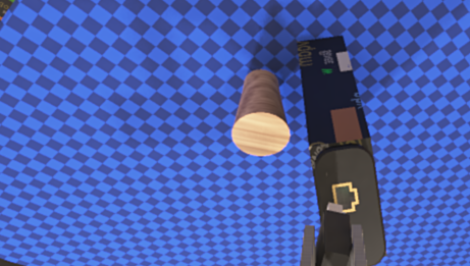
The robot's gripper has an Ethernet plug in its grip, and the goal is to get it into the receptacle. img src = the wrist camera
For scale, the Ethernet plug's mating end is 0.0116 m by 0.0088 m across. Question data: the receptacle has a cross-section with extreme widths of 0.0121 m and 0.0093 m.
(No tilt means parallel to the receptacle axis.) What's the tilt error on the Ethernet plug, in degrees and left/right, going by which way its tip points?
2° right
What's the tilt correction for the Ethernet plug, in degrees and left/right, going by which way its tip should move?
2° left
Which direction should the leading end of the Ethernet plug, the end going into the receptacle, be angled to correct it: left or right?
left
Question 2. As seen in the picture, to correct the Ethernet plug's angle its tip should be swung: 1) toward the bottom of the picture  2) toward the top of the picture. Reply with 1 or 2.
1
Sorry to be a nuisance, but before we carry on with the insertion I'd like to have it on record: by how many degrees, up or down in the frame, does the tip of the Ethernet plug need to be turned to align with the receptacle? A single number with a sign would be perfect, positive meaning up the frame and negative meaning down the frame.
-14°
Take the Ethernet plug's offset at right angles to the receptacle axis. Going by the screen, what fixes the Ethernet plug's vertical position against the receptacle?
Bring it higher
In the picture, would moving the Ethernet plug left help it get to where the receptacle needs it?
No
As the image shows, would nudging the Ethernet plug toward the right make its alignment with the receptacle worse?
No
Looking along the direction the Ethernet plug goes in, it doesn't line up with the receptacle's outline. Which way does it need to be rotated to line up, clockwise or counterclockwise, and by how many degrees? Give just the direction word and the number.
counterclockwise 22
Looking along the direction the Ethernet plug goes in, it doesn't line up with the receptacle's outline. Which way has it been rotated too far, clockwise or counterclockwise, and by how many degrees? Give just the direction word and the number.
clockwise 22
